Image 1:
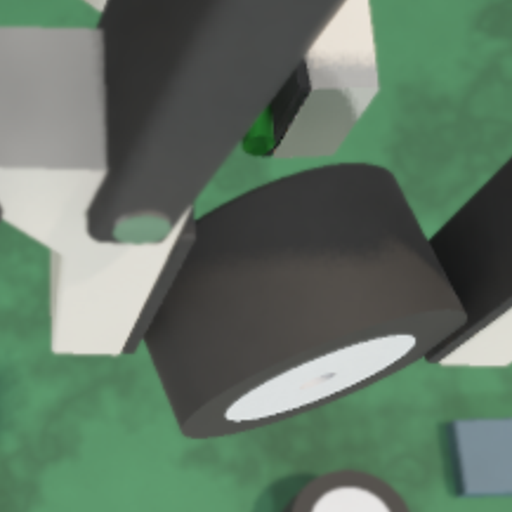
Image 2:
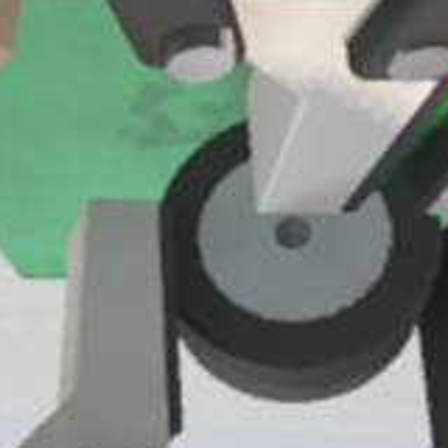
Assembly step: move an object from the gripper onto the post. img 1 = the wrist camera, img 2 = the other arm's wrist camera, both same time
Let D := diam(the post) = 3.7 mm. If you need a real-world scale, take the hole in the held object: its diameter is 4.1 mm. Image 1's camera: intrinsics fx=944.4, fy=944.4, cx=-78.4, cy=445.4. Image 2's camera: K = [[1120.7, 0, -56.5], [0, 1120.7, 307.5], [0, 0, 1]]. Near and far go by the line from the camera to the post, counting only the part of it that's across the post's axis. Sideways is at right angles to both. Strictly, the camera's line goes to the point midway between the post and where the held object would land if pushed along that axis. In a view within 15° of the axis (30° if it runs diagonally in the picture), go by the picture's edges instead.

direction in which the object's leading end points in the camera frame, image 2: [-0.28, -0.30, -0.91]
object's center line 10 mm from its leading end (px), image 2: x=291, y=262
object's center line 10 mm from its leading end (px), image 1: x=289, y=318
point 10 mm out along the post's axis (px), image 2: x=310, y=230
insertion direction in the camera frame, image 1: [0.03, -0.95, 0.30]
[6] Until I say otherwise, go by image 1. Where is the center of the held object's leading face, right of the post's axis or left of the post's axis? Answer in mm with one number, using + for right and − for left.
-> -1.3
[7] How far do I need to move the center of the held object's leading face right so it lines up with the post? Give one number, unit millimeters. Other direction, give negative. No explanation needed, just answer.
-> 1.3
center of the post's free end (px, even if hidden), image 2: x=346, y=193
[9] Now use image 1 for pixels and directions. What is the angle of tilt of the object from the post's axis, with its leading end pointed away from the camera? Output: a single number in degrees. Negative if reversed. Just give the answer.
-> -8
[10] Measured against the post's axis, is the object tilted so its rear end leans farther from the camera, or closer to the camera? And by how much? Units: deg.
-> 8 deg farther
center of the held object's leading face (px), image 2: x=292, y=232
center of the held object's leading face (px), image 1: x=254, y=243
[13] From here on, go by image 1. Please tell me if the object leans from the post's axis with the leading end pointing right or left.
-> left
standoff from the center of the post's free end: 12.1 mm
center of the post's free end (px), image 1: x=258, y=151
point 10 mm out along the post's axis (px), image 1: x=265, y=225
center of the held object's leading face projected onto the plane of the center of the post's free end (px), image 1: x=247, y=153
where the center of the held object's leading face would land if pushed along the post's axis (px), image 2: x=333, y=187
